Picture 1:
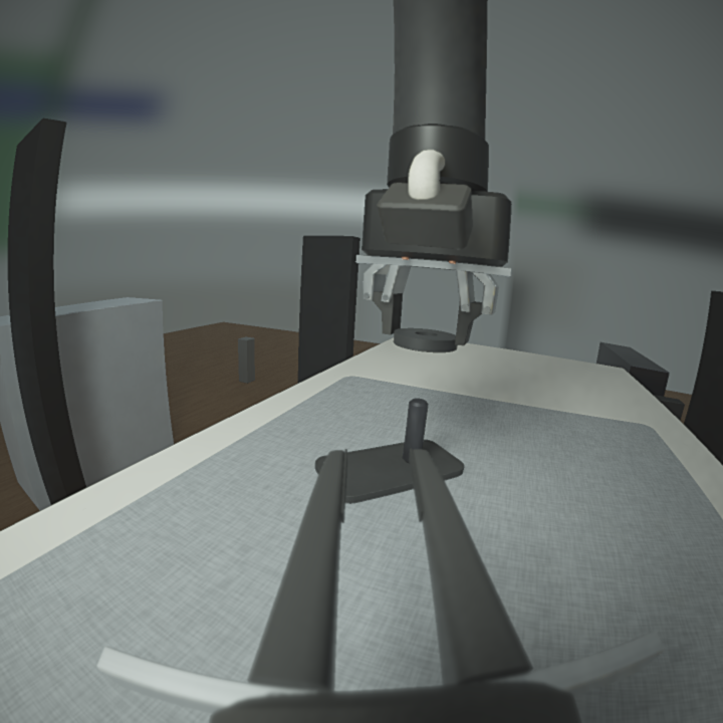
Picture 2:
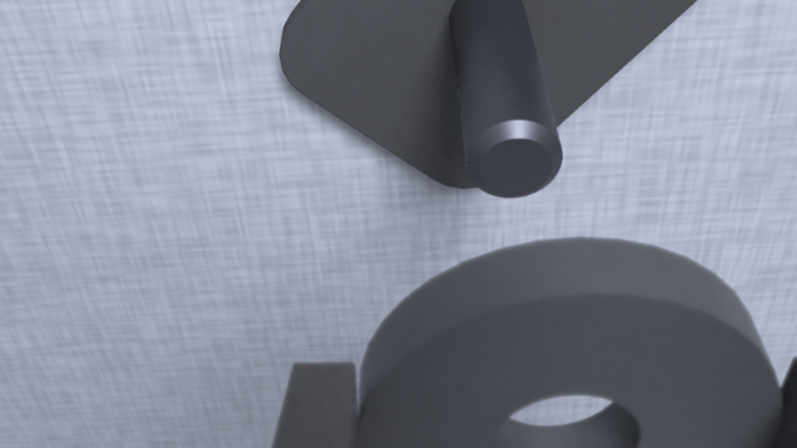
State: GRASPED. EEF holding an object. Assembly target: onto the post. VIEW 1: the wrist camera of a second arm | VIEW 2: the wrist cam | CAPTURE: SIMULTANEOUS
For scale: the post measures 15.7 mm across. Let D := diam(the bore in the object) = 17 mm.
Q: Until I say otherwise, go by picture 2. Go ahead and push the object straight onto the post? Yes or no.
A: Yes. It's lined up and straight, so slide it straight on.
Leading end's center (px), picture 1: (425, 345)
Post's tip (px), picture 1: (418, 400)
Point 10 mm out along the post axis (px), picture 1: (420, 388)
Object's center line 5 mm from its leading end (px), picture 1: (425, 338)
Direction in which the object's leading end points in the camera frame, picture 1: [-0.06, 0.97, 0.25]
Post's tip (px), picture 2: (515, 168)
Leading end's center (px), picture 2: (555, 383)
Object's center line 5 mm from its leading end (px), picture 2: (561, 416)
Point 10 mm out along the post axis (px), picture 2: (523, 207)
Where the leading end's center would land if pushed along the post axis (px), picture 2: (514, 168)
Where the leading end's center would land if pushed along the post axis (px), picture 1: (419, 400)
